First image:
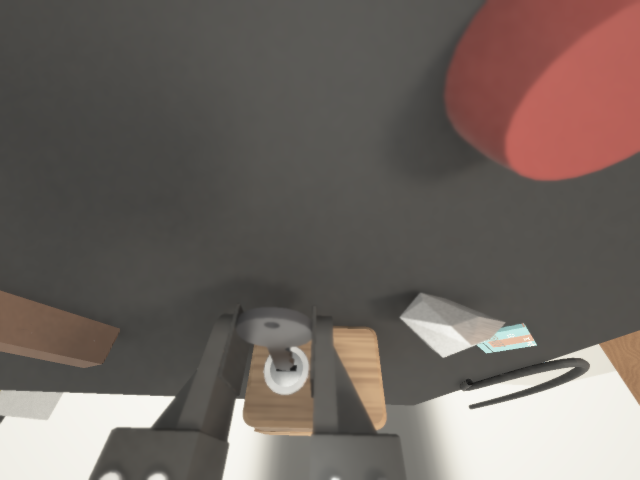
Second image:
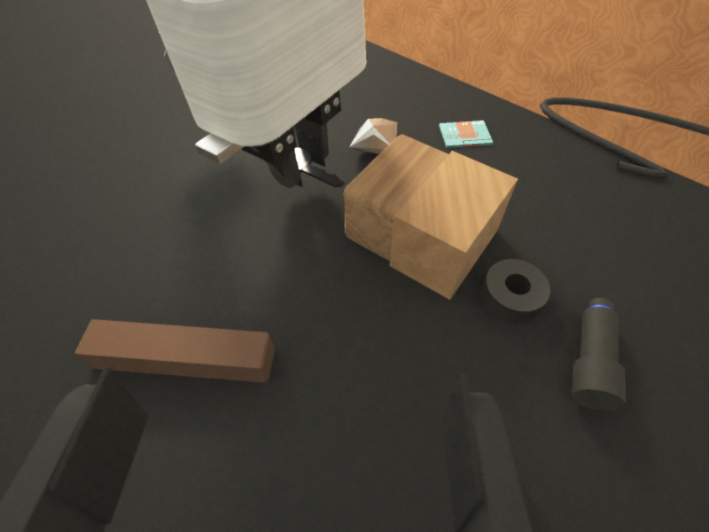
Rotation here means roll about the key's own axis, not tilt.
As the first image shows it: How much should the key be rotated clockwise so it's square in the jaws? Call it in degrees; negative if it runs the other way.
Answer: 0
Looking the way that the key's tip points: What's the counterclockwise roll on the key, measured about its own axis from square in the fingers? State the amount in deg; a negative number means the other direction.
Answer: 0
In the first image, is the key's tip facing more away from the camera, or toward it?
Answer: Away
